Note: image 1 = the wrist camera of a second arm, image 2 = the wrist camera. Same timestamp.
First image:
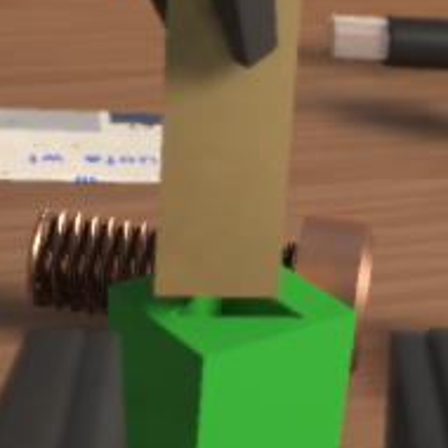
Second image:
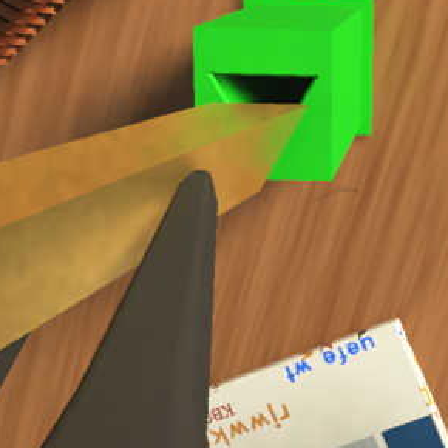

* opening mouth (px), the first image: (232, 298)
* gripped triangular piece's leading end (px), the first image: (212, 286)
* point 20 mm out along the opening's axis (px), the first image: (245, 139)
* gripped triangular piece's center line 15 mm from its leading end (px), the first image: (219, 158)
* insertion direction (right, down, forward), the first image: [-0.09, 0.88, 0.47]
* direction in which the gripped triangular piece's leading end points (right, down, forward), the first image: [-0.07, 0.95, 0.31]
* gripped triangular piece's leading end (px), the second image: (259, 132)
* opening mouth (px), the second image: (263, 105)
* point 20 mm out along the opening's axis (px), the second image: (216, 146)
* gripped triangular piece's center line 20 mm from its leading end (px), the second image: (186, 163)
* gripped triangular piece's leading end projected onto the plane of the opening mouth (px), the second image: (264, 127)
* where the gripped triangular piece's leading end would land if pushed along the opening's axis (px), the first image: (210, 305)
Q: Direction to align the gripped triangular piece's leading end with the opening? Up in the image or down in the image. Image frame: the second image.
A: up
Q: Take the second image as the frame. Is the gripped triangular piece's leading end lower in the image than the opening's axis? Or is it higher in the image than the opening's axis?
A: lower
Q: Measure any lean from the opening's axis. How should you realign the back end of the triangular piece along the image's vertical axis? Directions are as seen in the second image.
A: Tilt it down
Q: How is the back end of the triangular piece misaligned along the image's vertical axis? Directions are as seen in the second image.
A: Tilted up
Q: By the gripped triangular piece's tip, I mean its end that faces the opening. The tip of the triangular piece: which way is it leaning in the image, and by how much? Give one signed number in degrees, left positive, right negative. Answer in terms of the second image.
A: -8°
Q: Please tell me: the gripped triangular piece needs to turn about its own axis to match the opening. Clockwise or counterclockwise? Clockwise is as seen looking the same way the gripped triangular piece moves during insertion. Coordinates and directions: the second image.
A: clockwise
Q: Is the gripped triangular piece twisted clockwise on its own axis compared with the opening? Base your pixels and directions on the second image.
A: no
